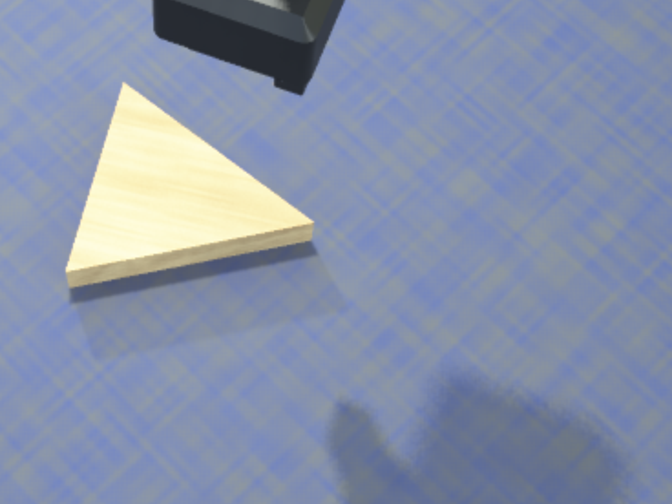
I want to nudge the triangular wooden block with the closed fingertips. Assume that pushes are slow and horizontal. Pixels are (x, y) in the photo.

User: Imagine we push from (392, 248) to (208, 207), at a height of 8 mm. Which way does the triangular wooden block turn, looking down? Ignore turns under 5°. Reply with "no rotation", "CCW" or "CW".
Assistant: no rotation
